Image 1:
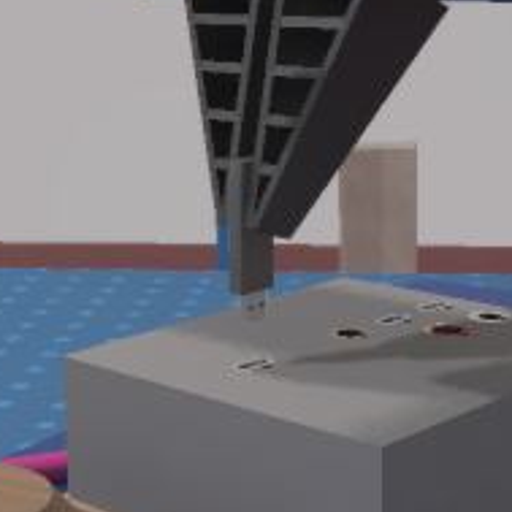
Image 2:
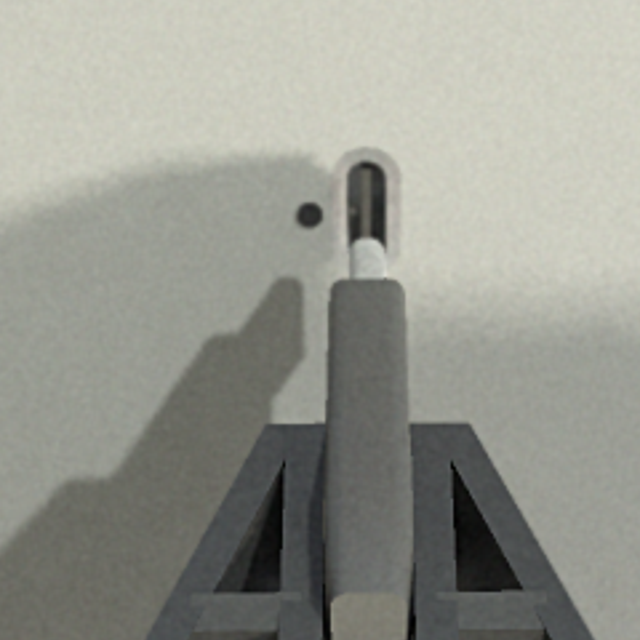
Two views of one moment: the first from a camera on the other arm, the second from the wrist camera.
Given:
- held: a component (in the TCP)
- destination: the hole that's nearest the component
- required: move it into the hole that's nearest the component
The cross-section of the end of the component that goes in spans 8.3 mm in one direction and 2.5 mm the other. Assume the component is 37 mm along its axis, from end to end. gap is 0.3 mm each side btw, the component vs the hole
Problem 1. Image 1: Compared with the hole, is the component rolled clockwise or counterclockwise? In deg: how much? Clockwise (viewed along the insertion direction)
0 degrees

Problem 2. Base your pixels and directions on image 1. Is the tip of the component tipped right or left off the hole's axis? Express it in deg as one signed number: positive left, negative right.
0
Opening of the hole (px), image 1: (253,364)
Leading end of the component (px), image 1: (252,319)
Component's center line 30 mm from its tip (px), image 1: (249,189)
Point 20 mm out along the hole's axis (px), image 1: (251,278)
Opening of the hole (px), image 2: (366,213)
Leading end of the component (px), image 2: (366,287)
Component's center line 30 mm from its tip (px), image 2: (368,568)
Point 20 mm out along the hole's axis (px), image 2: (367,364)
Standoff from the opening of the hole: 1.0 cm
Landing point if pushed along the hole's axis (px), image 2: (366,213)
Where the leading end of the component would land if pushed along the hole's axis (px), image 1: (253,364)
